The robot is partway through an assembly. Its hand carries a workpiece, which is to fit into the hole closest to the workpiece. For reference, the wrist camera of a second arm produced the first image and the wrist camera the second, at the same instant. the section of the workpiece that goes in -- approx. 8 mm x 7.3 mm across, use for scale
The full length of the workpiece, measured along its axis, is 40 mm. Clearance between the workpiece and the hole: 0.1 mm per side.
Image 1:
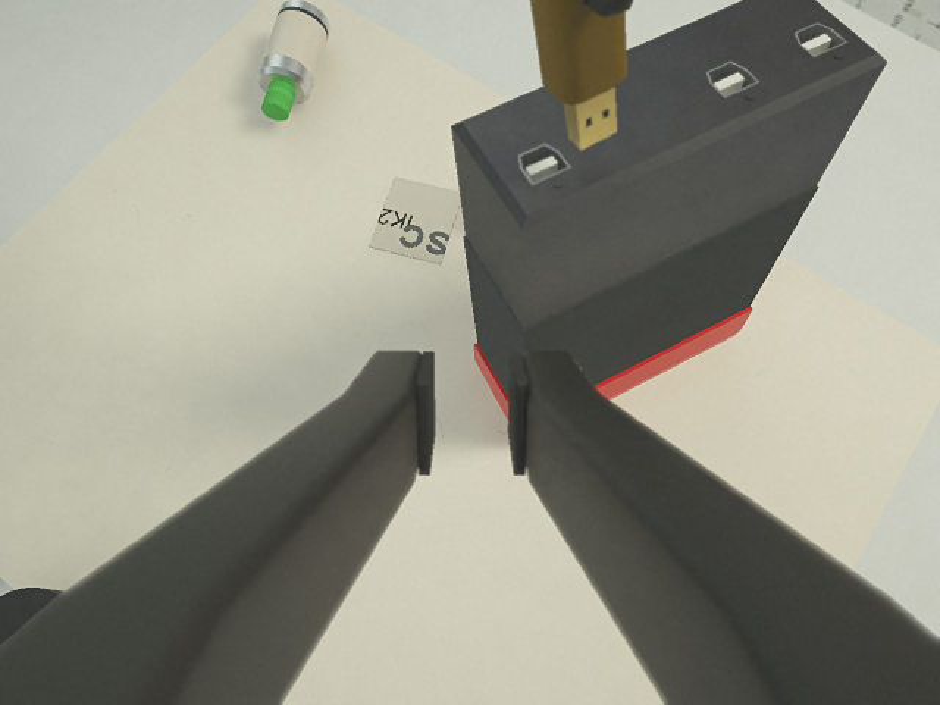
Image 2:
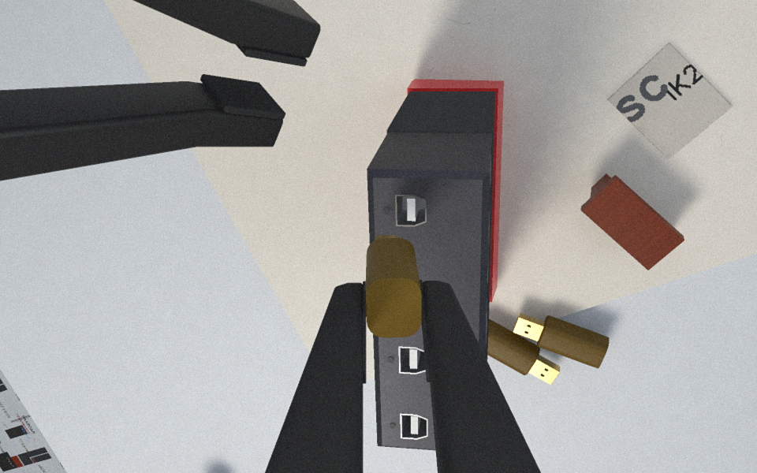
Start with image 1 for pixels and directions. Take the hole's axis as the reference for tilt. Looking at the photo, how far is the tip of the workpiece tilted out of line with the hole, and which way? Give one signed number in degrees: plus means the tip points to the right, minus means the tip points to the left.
9.0°

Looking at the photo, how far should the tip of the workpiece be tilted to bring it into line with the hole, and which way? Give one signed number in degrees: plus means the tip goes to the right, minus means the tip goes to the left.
-9.0°

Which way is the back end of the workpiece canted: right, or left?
It's canted left.

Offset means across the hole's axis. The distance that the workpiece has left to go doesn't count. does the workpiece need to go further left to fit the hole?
yes

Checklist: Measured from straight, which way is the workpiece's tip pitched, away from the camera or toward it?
The tip is pitched 5.2° toward the camera.

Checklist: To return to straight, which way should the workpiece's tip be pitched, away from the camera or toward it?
The tip should be pitched 5.2° away from the camera.

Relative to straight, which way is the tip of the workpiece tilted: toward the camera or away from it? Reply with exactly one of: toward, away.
toward
